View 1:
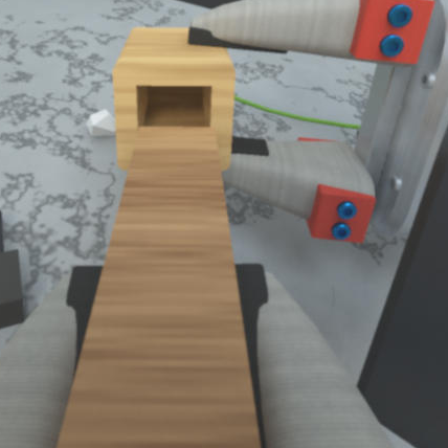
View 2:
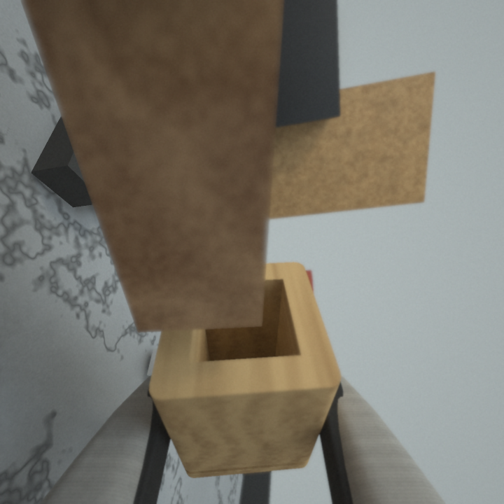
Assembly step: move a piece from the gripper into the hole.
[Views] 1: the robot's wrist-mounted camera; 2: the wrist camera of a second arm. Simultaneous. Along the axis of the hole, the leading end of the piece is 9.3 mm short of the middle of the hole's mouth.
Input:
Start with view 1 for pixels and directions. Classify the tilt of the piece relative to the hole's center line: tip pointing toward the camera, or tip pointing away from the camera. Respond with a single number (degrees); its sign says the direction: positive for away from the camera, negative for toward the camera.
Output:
1

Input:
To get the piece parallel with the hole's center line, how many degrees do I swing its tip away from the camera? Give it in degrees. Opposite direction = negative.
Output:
-1

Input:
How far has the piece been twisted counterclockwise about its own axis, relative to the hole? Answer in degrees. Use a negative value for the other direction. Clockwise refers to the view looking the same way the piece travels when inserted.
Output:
0

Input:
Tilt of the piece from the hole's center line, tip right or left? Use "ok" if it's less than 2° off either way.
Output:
ok

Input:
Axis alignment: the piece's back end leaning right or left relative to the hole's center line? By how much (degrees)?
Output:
Left, 1°

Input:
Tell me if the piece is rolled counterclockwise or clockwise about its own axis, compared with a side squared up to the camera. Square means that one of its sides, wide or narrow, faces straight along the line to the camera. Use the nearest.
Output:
Counterclockwise

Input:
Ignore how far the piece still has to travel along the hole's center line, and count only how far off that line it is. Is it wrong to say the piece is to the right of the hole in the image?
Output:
No

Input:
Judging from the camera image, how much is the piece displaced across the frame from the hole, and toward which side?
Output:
1.0 mm toward the right

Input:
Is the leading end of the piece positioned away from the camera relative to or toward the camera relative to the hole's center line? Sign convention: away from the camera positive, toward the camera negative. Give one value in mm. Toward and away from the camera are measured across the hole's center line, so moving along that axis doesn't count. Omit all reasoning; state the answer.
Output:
7.3

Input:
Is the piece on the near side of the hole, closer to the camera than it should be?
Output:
No

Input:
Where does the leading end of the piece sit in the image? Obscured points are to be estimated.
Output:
[177, 159]

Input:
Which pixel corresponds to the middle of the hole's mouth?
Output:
[174, 120]

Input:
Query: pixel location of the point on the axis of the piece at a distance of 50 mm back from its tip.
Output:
[169, 316]

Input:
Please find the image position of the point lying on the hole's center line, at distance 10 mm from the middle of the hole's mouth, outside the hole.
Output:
[173, 136]

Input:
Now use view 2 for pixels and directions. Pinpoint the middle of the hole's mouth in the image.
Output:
[243, 314]

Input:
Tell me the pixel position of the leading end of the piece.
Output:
[204, 289]

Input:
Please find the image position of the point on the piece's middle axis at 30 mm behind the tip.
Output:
[185, 118]

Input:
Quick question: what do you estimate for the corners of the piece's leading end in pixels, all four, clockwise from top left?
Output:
[163, 260], [249, 257], [257, 325], [143, 331]

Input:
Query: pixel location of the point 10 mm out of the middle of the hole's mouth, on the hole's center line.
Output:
[242, 281]

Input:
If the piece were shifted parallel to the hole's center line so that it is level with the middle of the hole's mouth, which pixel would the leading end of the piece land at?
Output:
[208, 320]

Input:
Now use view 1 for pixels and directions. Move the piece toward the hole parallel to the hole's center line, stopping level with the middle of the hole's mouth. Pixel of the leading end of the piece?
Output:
[177, 142]
